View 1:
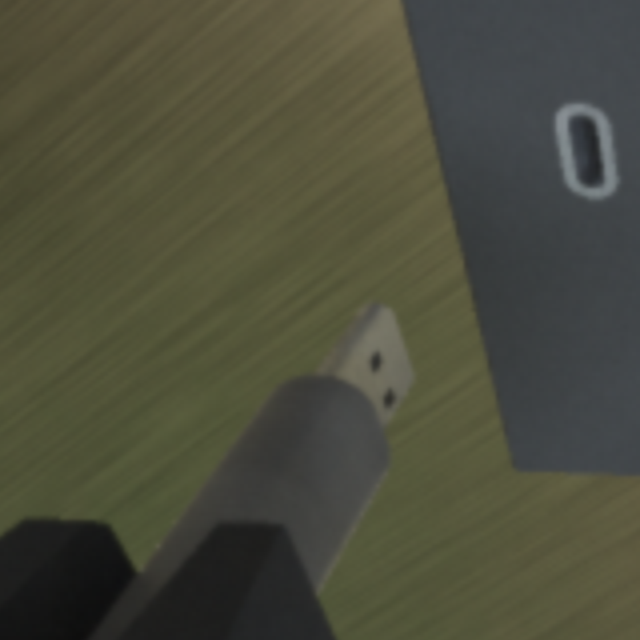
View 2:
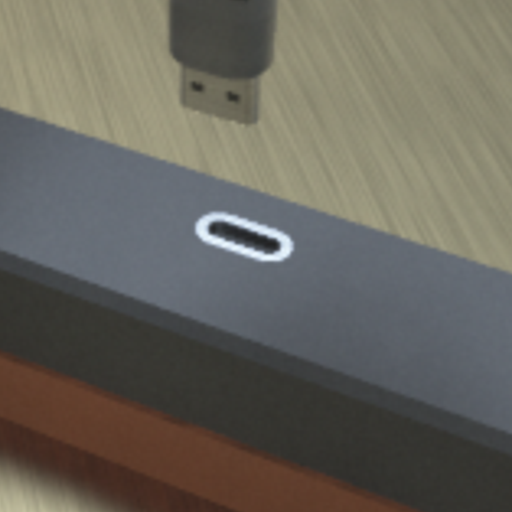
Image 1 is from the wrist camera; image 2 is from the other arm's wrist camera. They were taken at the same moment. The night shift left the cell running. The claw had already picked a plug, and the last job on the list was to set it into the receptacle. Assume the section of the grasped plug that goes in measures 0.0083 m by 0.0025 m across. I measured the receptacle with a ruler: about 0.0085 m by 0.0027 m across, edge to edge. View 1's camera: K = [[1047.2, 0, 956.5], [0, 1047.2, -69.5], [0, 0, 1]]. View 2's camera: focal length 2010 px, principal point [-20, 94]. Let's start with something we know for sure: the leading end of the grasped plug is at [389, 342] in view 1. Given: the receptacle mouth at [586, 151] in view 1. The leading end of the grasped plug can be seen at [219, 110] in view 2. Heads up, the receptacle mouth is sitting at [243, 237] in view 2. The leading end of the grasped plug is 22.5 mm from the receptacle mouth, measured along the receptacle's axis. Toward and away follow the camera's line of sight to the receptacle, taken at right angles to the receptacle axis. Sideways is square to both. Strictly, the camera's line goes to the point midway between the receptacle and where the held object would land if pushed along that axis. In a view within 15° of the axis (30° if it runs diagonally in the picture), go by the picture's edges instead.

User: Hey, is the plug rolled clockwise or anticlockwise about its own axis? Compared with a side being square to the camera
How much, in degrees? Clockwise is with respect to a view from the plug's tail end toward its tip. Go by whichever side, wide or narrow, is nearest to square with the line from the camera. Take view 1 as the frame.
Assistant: Anticlockwise, 36°
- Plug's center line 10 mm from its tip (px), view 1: [309, 466]
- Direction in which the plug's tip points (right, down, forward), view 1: [0.03, -0.44, 0.90]
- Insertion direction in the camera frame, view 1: [0.03, -0.44, 0.90]
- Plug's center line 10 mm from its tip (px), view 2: [221, 30]
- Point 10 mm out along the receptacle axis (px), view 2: [246, 167]
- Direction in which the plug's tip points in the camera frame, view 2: [0.06, 0.77, 0.63]
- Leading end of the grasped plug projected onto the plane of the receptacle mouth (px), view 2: [216, 275]
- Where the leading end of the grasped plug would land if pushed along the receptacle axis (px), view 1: [515, 147]

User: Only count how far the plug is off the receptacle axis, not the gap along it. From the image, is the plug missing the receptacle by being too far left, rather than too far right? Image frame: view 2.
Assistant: Yes
